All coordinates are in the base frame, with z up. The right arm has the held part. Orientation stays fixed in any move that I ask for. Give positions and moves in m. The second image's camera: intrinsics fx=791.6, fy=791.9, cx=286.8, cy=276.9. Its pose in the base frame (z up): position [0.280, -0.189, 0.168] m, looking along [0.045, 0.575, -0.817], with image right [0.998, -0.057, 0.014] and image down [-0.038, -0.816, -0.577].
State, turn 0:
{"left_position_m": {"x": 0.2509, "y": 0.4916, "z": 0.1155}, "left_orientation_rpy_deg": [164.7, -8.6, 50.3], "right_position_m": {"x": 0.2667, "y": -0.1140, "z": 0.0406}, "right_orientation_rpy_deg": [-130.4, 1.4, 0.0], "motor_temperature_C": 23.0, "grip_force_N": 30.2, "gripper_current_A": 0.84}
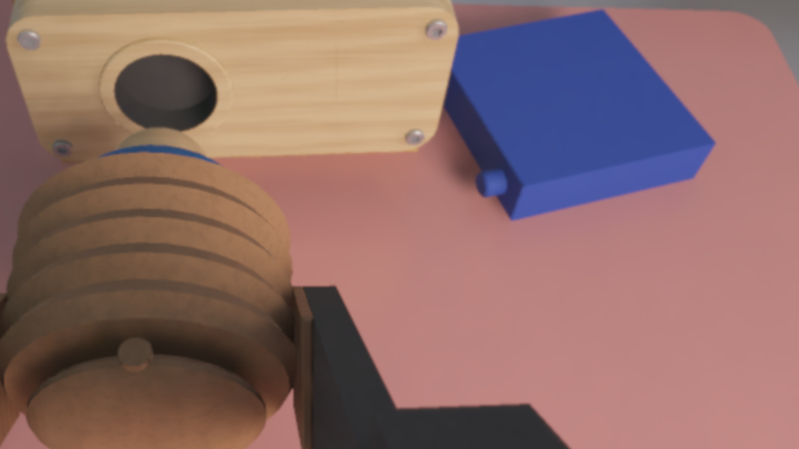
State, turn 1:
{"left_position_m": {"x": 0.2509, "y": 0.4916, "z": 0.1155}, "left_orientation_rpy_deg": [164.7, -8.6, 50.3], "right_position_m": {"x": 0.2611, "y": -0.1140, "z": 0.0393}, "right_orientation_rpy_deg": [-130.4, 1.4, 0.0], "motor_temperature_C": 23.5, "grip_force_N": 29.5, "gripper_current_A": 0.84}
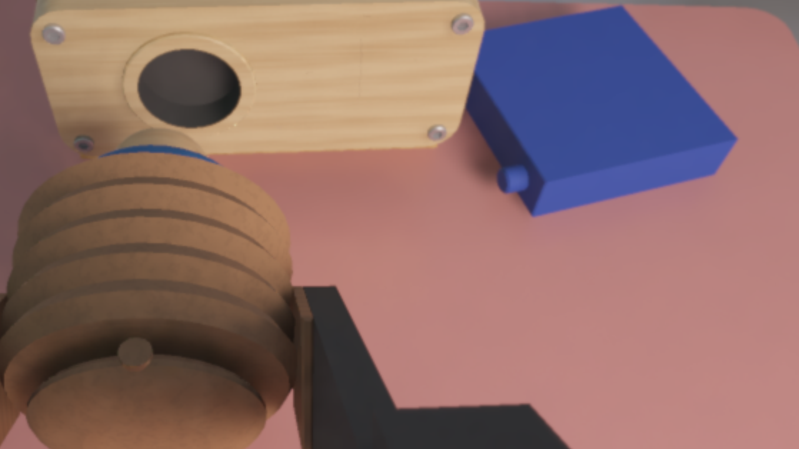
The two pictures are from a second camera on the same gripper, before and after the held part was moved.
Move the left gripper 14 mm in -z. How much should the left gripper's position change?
{"x": 0.0000, "y": 0.0000, "z": -0.0140}
